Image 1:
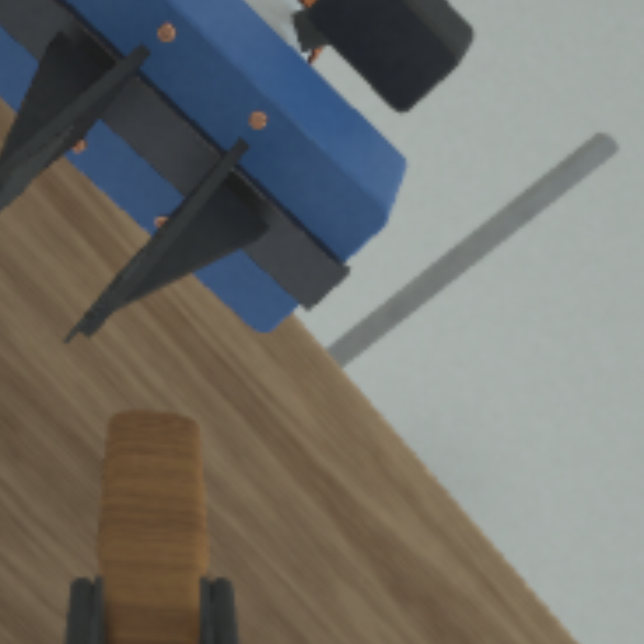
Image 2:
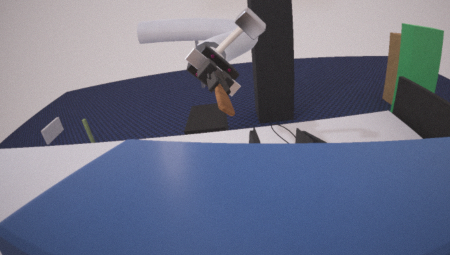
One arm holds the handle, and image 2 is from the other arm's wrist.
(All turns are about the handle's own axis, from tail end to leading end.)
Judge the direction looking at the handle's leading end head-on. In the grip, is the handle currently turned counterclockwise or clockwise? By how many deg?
5.1 deg counterclockwise

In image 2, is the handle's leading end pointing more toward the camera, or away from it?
Toward

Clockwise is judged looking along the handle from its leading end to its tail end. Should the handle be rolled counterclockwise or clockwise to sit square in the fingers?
Clockwise

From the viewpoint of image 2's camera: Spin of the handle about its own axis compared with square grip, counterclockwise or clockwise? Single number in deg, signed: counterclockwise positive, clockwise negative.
+5.1
